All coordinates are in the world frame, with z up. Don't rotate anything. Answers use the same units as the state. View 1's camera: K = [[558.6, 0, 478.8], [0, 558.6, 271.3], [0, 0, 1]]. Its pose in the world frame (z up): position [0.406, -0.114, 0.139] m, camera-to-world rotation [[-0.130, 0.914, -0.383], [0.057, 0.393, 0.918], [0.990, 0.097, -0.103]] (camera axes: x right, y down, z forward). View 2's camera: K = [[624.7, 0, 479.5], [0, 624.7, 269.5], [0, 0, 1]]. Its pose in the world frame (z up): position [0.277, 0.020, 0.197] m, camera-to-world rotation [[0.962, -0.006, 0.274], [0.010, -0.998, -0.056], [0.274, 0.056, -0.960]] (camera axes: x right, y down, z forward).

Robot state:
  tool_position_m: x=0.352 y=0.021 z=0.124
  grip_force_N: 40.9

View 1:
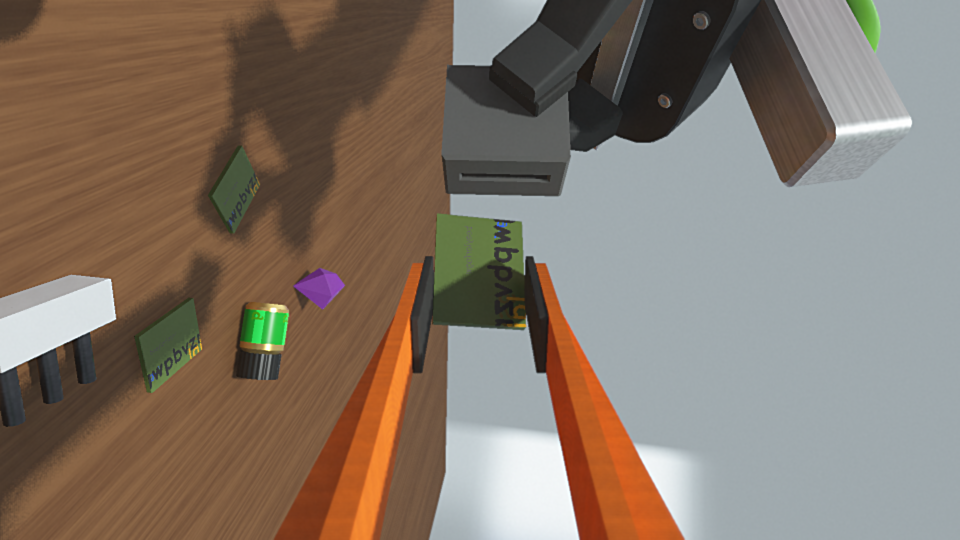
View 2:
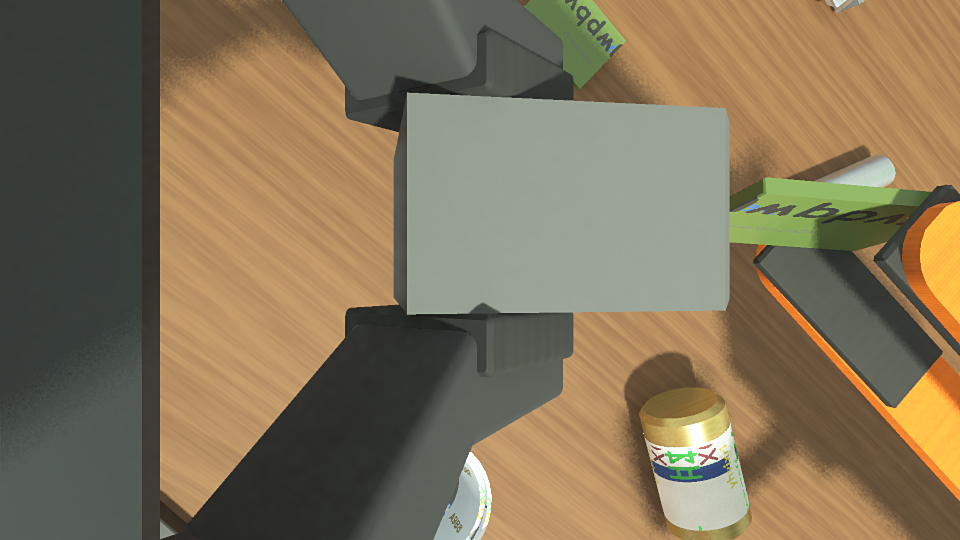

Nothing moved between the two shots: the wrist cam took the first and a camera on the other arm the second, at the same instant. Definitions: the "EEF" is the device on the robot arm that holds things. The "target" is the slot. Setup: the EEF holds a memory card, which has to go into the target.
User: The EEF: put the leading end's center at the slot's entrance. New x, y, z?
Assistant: x=0.339 y=0.019 z=0.130
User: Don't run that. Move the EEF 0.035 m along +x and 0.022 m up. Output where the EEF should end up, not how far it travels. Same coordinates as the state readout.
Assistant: x=0.387 y=0.021 z=0.146
